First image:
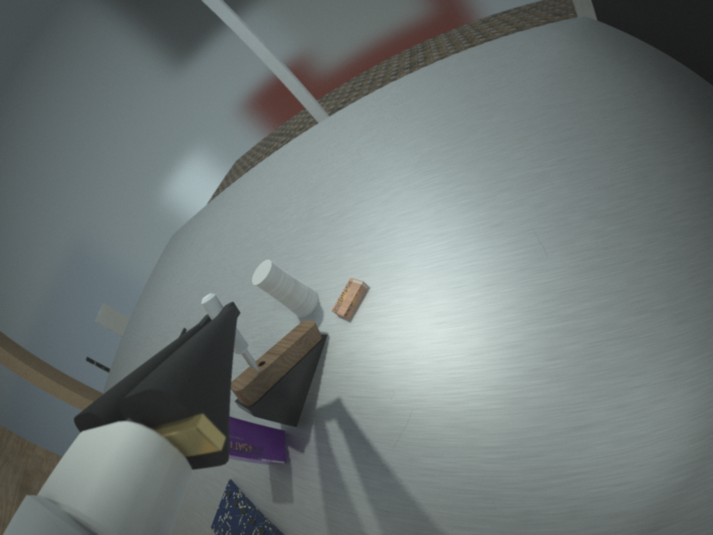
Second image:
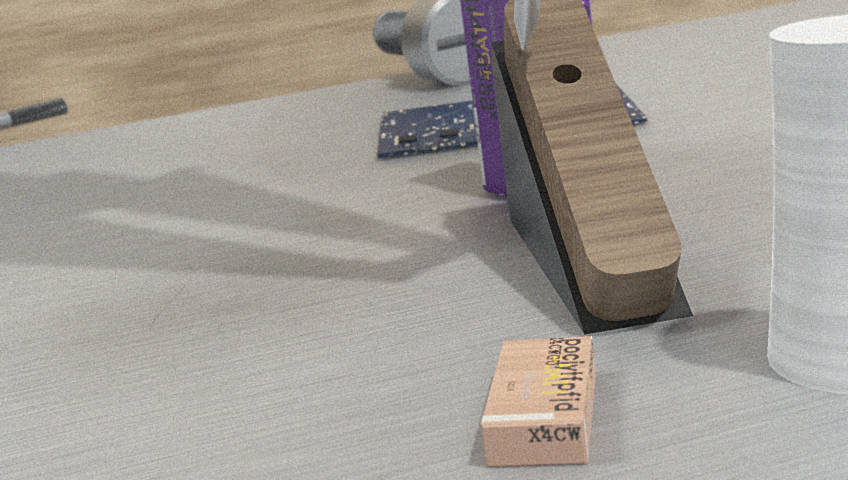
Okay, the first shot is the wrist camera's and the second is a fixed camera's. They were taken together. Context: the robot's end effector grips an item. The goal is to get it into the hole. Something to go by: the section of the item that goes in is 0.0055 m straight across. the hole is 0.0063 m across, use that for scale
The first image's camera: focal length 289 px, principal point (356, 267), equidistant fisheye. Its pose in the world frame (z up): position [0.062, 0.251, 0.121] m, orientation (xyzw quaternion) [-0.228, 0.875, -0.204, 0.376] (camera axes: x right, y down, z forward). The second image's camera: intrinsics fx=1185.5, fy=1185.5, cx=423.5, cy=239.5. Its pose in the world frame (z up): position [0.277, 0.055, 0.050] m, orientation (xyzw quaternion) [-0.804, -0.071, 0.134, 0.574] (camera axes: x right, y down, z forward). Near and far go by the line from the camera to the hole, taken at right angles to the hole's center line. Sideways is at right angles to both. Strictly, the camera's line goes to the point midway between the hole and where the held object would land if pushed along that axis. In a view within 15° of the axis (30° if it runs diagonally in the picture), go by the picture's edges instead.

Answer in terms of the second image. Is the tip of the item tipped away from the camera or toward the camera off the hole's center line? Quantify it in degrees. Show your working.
If it were straight, the item would be seen about 50° from end-on
It's seen about 54° from end-on
Its back end leans 54 - 50 = 4° away from the camera, so its tip points toward the camera
Answer: 4 degrees toward
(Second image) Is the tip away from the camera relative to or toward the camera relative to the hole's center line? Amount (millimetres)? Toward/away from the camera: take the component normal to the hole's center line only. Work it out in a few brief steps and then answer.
The second image: tip at (523, 49), hole at (567, 73)
The first image: tip at (258, 371), hole at (261, 363)
Let g be the gap along the axis, d the offset away from the second image's camera, and s the offset to the right in the second image
s ≈ -9.6 mm
In the second image it looks 5.1 mm out along the axis: 0.75 g + 0.66 d + 0.02 s = 5.1
In the first image it looks -4.9 mm across the axis (right is positive): -0.99 d - 0.13 s = -4.9
Solving: g = 1.6 mm, d = 6.2 mm
Answer: 6.2 mm away
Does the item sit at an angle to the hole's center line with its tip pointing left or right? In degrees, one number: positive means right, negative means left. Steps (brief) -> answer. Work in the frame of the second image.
Tip at (523, 49)
10 mm back along its center line: (526, 11)
If it were straight, that would be at (523, 13)
The difference has a component of 2.8 px right
At about 4.68 px/mm, that's 2.8 / 4.68 = 0.6 mm
Its back end leans asin(0.6 / 10) = 3° that way, so its tip points left
Answer: -3
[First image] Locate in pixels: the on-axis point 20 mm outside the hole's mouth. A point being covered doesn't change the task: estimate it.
(248, 341)
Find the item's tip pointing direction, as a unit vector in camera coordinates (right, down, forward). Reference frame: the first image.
[0.42, 0.86, 0.30]
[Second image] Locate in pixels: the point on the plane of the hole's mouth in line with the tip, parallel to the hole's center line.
(523, 54)
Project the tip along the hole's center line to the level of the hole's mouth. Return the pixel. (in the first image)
(259, 373)
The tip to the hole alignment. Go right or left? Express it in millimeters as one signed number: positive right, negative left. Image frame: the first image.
5.0
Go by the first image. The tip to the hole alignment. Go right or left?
right
